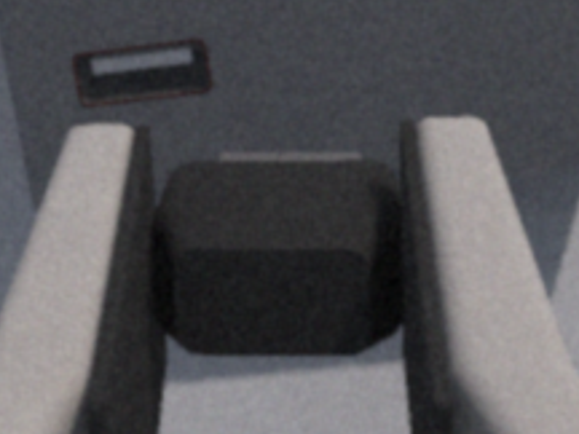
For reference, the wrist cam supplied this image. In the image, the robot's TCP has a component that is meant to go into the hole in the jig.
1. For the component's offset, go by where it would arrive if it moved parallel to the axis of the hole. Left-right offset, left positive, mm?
-14.5 mm
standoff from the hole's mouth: 16.7 mm
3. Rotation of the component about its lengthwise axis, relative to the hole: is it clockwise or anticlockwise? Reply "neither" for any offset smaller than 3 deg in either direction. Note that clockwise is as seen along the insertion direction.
clockwise
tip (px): (289, 177)
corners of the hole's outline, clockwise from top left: (74, 57), (202, 41), (210, 89), (83, 104)
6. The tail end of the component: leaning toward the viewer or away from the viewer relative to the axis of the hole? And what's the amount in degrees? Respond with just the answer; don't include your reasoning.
7 deg toward
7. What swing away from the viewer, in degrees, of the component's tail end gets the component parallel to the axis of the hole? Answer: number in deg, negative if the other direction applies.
7
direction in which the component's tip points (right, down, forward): [0.14, -0.15, 0.98]
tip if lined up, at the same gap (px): (123, 141)
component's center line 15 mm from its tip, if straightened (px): (287, 258)
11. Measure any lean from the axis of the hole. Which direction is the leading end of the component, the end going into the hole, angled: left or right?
right
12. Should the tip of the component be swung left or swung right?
It should be swung left.
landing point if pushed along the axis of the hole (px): (291, 104)
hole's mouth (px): (142, 73)
